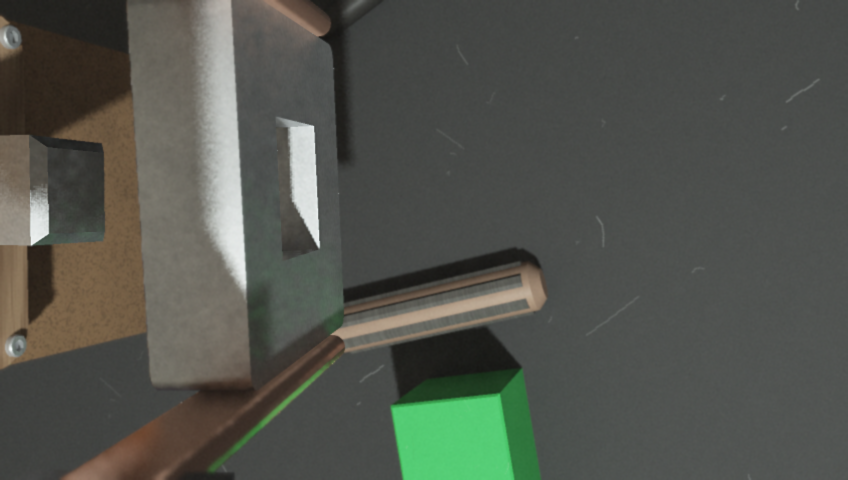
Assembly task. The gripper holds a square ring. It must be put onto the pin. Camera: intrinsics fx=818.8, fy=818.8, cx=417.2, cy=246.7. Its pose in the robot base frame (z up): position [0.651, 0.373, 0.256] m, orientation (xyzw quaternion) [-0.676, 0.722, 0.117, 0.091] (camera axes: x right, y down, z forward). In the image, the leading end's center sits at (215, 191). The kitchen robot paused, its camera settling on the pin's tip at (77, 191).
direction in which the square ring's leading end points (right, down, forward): [-0.99, 0.03, 0.14]
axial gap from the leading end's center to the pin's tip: 2.60 cm
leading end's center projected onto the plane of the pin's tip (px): (91, 191)
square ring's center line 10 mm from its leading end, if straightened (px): (266, 191)
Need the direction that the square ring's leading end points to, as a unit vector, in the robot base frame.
[0.04, 0.99, 0.15]
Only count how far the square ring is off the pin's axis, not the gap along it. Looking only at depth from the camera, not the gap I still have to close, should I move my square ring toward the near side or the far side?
Toward the near side.
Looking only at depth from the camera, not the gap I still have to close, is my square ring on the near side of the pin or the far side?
It's on the far side.
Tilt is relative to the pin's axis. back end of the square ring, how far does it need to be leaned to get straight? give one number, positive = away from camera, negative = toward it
-9°
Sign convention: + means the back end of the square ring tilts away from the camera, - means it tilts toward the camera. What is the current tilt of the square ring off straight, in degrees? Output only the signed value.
+9
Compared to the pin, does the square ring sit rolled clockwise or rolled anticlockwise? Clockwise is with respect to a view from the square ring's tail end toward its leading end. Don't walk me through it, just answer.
anticlockwise
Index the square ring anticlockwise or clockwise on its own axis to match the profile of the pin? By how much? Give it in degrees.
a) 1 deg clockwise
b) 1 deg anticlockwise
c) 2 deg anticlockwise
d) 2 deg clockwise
d
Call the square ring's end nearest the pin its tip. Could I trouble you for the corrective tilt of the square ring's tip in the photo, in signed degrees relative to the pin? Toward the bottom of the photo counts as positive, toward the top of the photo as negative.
-2°
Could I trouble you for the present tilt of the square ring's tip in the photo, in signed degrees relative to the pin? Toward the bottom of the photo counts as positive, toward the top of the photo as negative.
+2°
